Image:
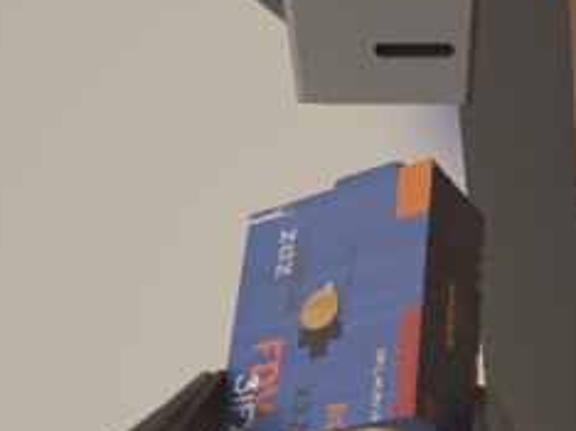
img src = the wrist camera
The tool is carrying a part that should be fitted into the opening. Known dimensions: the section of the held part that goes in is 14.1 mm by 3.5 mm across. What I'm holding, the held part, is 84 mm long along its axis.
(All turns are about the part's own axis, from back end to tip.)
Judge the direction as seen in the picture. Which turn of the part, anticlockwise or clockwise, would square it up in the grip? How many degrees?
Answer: Clockwise, 31°
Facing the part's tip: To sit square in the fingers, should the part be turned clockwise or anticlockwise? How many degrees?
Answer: Anticlockwise, 31°
